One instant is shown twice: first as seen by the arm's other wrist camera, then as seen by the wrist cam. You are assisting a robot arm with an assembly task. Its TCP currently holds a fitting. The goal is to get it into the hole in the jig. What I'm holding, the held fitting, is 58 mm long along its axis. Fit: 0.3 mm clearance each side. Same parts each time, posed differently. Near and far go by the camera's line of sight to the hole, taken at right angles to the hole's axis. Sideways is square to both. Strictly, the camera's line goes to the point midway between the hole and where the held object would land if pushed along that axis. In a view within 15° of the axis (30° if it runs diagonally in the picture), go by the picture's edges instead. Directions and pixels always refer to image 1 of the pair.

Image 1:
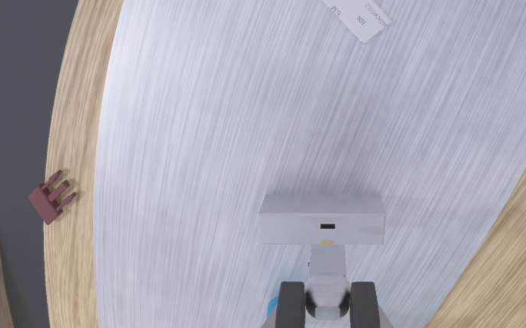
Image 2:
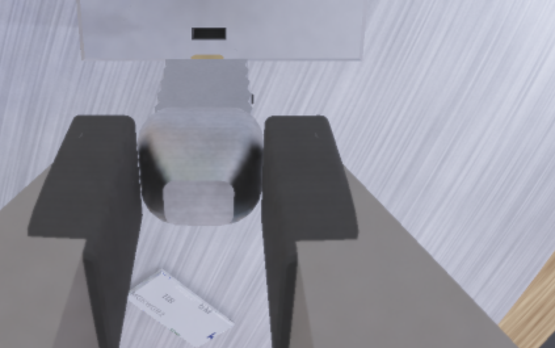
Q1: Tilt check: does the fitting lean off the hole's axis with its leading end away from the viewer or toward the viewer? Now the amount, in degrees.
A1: 0.0 degrees
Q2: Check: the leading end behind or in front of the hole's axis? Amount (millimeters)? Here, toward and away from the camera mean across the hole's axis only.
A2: 0 mm
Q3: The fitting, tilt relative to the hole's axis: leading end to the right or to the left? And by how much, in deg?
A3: 0.0 degrees
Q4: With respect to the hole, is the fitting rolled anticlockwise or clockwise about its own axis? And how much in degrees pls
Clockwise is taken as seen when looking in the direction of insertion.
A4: 0.0 degrees
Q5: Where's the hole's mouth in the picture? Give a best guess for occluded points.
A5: [327, 226]

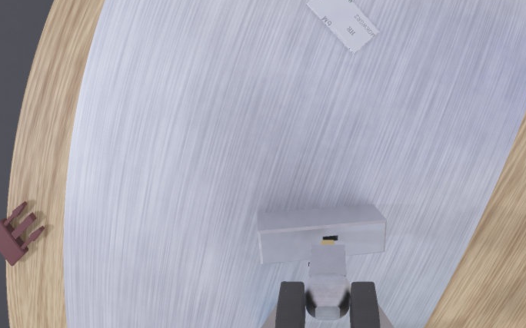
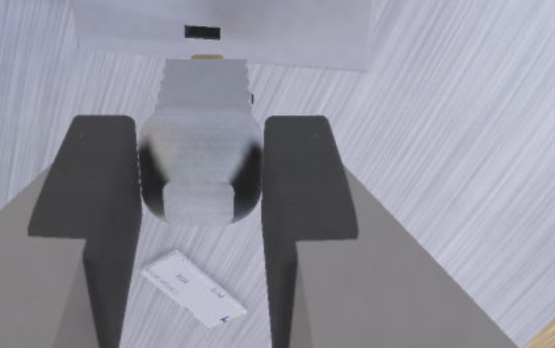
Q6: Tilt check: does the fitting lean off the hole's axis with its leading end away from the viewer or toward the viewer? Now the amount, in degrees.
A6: Toward, 1.0 degrees
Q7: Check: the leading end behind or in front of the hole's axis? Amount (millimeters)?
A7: In front, 3 mm
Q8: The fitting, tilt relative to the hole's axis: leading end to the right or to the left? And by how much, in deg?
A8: Right, 12.1 degrees
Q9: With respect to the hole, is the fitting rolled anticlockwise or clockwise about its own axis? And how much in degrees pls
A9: Clockwise, 0.3 degrees
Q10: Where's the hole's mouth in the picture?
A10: [330, 238]

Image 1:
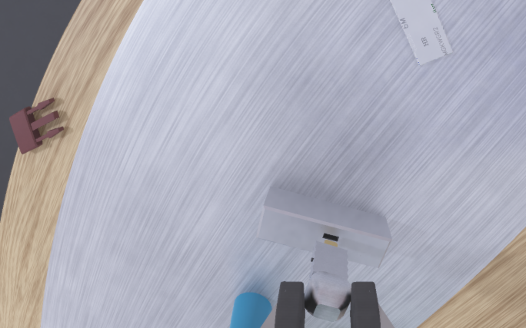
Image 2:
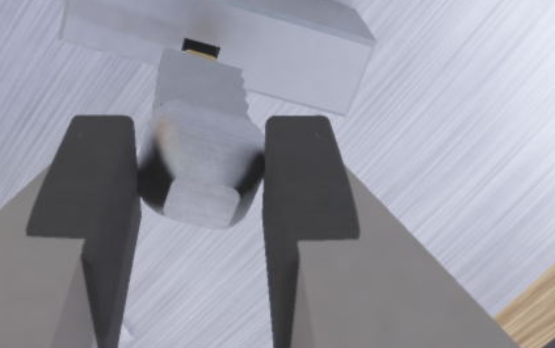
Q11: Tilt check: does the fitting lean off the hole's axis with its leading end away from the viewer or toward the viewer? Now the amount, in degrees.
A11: Away, 0.6 degrees
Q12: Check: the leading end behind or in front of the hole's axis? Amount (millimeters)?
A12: 0 mm
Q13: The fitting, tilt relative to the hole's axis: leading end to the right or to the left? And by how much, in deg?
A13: Right, 2.0 degrees
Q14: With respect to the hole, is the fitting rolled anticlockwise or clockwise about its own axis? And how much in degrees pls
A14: Clockwise, 1.9 degrees
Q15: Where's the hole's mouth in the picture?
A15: [330, 237]

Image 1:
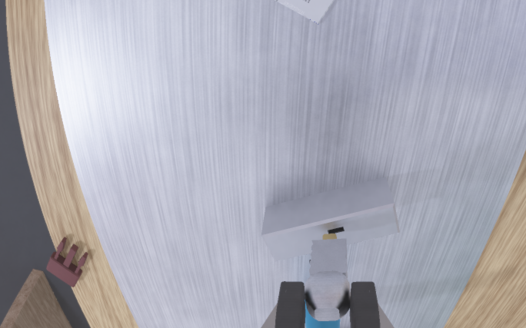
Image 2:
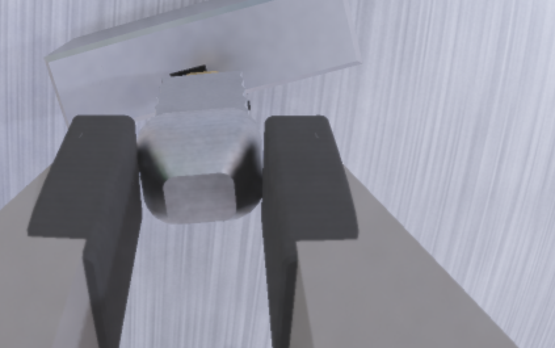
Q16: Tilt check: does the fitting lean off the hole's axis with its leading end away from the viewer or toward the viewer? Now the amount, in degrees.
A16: Away, 5.3 degrees
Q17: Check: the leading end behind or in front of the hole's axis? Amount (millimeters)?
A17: Behind, 1 mm
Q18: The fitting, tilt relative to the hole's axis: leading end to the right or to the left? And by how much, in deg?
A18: Right, 3.7 degrees
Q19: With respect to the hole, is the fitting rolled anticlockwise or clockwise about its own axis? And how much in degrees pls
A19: Clockwise, 10.5 degrees
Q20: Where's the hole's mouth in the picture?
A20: [335, 230]

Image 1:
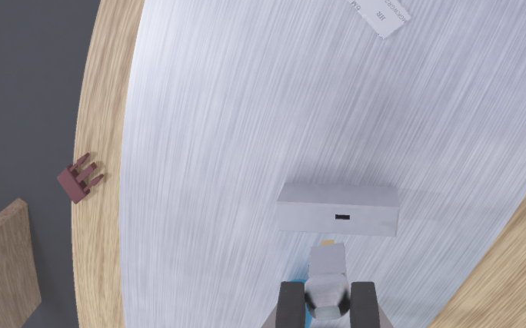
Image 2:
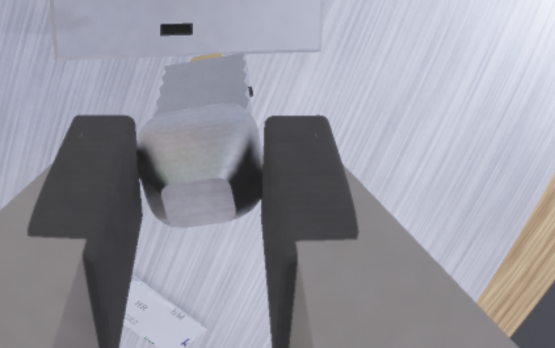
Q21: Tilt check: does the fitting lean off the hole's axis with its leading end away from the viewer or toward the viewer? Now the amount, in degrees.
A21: Away, 4.4 degrees
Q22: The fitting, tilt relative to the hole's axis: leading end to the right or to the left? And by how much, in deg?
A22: Left, 4.9 degrees
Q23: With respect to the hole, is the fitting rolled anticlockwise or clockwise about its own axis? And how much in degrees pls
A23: Anticlockwise, 10.2 degrees
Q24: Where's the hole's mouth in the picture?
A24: [342, 217]

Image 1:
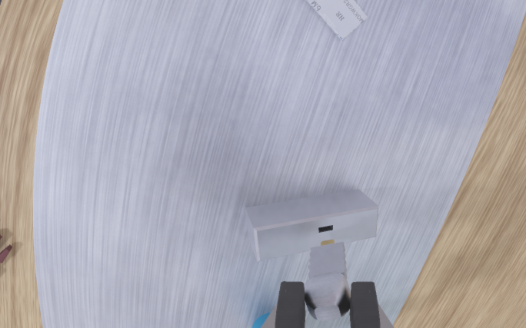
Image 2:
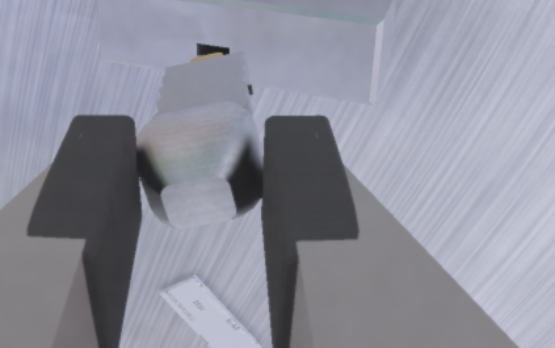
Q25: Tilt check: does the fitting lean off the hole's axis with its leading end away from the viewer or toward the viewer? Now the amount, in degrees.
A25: Away, 11.7 degrees
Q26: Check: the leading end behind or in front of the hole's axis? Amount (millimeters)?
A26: Behind, 1 mm
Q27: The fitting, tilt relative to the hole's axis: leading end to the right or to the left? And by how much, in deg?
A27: Right, 18.6 degrees
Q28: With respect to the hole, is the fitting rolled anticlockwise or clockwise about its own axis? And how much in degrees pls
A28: Anticlockwise, 12.8 degrees
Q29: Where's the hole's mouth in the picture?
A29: [325, 228]
